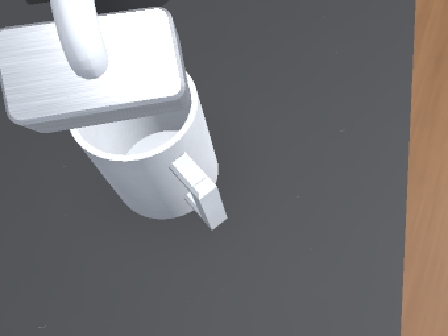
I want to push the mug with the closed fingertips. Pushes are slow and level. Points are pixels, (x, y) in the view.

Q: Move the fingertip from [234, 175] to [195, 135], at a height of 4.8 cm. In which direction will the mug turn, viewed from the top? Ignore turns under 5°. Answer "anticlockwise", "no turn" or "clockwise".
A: anticlockwise
